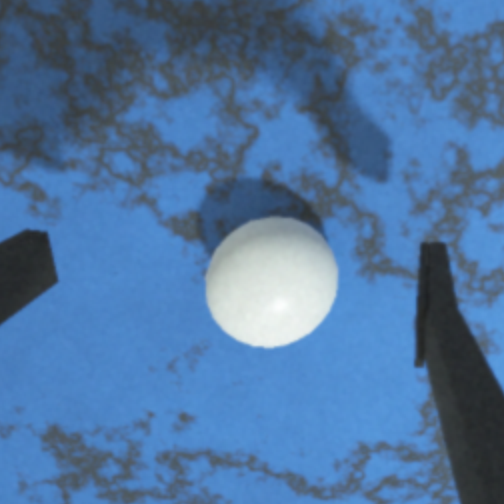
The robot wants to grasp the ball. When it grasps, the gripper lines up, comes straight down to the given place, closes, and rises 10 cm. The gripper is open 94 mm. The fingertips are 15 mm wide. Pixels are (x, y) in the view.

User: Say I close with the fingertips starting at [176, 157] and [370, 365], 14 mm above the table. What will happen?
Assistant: It's held firmly, and lifts cleanly.
